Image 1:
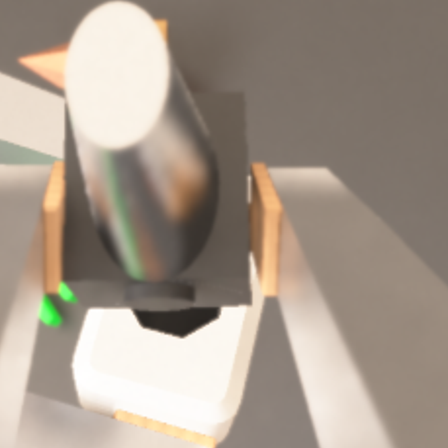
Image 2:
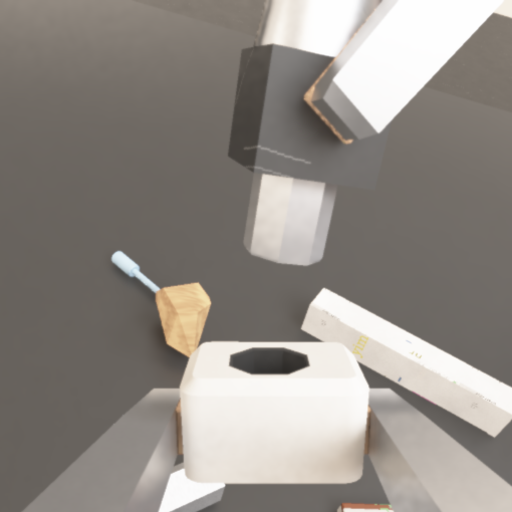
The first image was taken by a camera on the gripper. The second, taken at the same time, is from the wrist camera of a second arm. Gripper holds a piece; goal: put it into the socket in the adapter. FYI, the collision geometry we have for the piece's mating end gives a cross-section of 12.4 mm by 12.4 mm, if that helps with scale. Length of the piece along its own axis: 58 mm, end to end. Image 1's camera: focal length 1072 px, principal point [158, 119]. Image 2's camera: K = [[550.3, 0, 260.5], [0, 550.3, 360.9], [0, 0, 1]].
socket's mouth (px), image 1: [175, 285]
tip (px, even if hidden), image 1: [176, 250]
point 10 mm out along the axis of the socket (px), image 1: [178, 260]
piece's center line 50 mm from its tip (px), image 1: [129, 110]
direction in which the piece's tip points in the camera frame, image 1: [0.09, 0.34, 0.94]
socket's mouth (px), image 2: [269, 360]
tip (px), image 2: [281, 253]
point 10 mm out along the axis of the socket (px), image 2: [269, 306]
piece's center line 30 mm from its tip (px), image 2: [319, 51]
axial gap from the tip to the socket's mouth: 19.0 mm
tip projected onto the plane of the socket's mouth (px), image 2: [280, 360]
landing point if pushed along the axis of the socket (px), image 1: [171, 298]
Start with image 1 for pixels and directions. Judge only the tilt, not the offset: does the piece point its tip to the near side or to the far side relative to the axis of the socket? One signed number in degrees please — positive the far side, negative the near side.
9
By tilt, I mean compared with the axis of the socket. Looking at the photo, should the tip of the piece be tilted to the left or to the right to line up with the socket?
To the left.
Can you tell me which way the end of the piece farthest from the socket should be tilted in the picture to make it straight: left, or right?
Right
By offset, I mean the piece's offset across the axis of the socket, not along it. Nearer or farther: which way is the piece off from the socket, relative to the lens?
Nearer
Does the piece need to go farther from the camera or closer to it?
Farther from the camera, by 2.0 mm.
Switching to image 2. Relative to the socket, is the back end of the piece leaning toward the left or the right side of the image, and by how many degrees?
Toward the right side, 9 degrees
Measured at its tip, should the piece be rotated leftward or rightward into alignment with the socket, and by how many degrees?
Rightward, 9°
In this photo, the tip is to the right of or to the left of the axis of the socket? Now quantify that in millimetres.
right, 2.0 mm
